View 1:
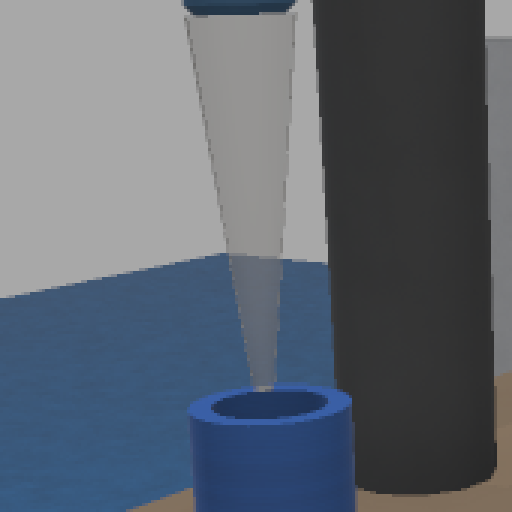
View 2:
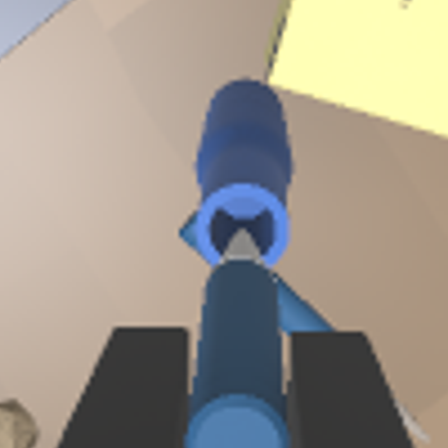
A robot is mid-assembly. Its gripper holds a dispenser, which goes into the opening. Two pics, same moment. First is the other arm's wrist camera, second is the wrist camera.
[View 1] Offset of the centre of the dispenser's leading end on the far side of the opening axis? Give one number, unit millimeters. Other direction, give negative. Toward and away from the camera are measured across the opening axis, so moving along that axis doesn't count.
-0.1
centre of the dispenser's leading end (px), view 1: [263, 388]
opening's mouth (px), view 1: [270, 403]
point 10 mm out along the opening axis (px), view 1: [264, 309]
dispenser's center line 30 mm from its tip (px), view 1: [245, 95]
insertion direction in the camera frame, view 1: [0.03, 0.98, 0.22]
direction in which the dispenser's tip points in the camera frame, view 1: [0.03, 0.98, 0.22]
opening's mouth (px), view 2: [242, 230]
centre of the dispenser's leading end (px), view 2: [242, 235]
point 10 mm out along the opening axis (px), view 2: [242, 243]
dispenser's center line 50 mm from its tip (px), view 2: [240, 315]
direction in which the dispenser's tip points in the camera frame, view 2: [0.02, -0.25, 0.97]
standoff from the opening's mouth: 1.7 mm
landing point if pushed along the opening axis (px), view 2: [242, 233]
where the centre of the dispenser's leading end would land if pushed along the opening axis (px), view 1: [264, 404]
